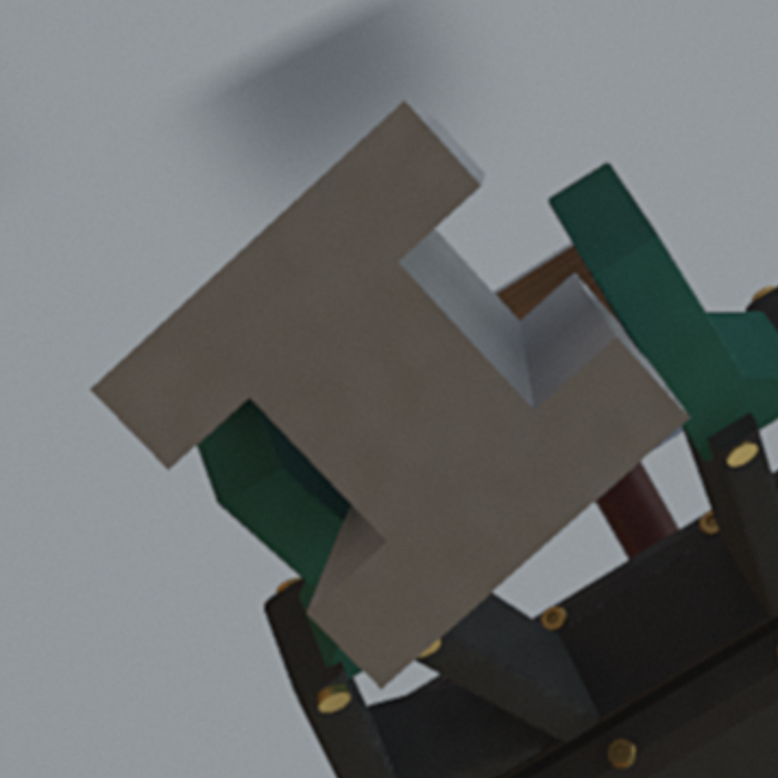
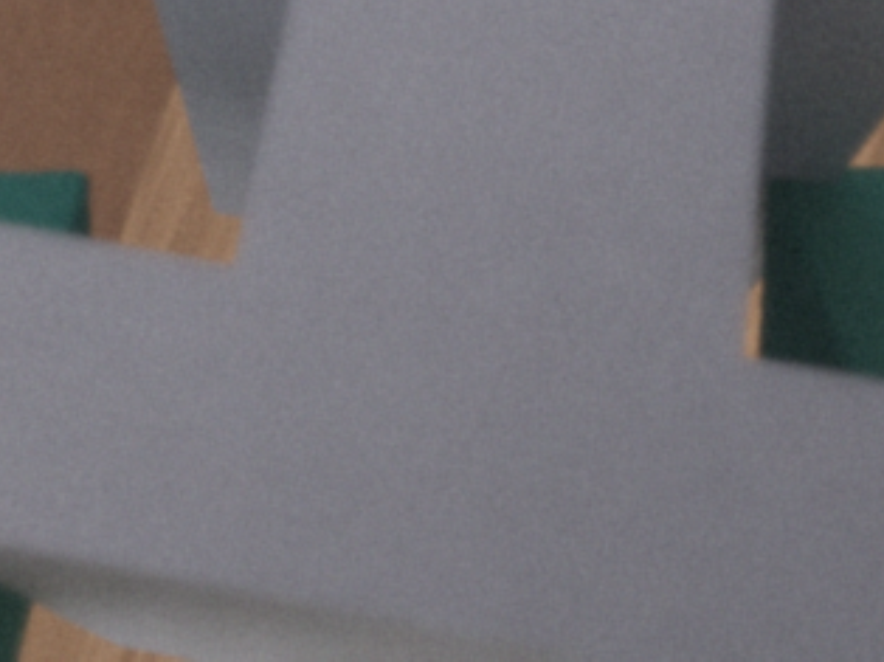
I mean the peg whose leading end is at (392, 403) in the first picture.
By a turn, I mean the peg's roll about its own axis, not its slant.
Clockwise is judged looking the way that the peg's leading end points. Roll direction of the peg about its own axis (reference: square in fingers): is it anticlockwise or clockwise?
clockwise
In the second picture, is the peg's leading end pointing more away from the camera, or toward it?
away
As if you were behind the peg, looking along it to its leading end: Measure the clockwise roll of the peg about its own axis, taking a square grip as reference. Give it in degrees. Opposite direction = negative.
+10
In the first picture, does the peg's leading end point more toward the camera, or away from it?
toward
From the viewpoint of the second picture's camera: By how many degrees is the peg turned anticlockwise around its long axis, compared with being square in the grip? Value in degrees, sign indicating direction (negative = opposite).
-10
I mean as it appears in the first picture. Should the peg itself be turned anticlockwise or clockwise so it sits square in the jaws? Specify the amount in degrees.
10 degrees clockwise
